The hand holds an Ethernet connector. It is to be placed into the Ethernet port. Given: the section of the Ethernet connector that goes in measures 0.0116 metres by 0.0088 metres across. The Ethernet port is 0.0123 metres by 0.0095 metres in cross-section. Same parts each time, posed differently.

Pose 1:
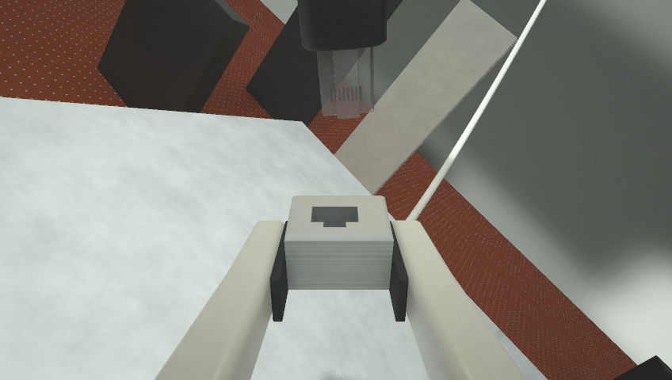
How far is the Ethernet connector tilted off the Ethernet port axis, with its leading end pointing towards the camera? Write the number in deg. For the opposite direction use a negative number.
-5
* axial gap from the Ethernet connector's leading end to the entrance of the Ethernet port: 28.1 mm

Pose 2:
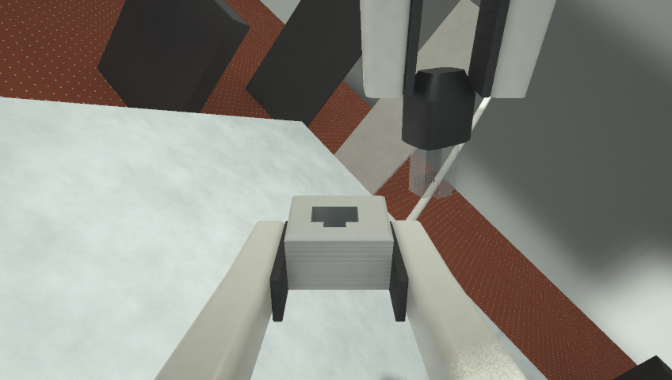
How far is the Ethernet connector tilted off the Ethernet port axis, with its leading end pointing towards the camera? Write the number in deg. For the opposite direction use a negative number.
5
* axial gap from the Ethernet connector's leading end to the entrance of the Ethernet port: 0.5 mm

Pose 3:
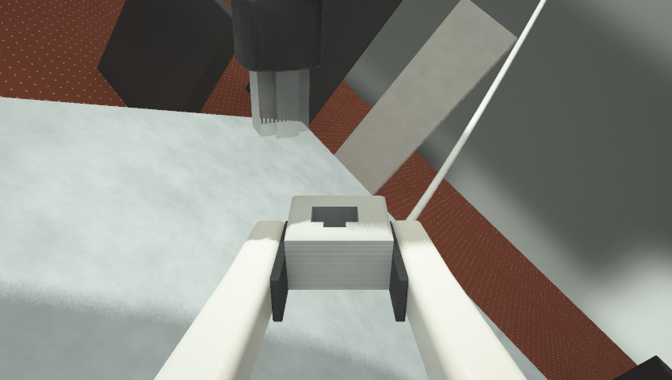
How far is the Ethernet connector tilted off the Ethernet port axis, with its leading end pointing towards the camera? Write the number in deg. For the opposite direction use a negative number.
0
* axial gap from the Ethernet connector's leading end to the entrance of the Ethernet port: 23.4 mm
